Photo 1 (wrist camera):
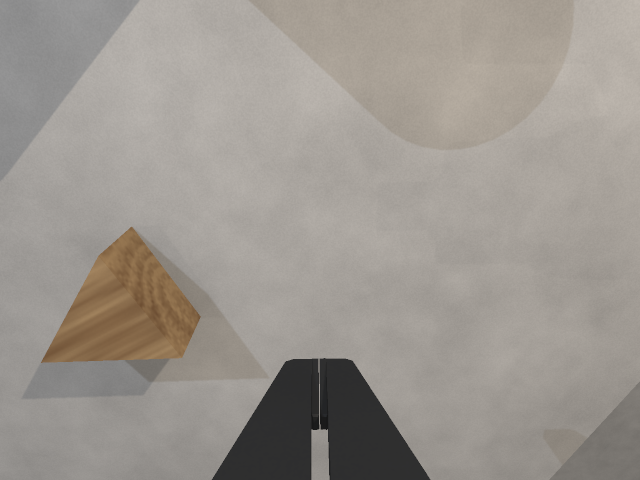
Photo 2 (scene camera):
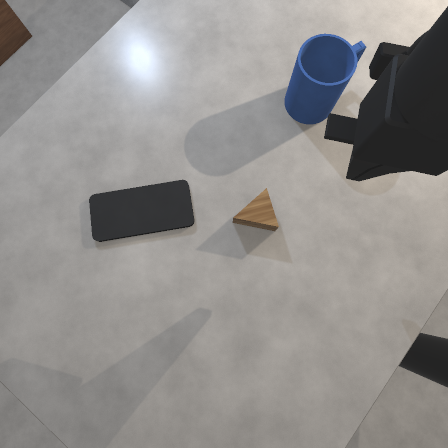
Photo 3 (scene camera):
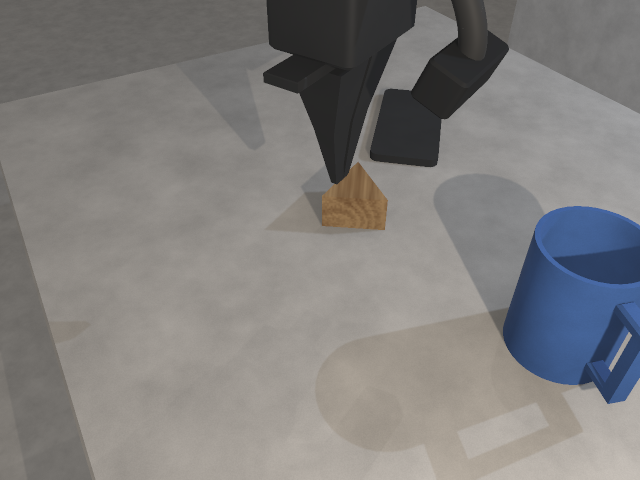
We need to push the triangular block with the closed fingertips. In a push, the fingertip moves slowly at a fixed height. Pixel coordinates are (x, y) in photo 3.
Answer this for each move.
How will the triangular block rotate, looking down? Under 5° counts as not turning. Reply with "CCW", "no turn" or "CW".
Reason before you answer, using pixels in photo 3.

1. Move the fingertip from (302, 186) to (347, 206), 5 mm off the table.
Center of mass: (355, 200)
Looking along the push, its line passes 1 mm left of the center of mass.
That leaves almost no lever to turn it.
Answer: no turn
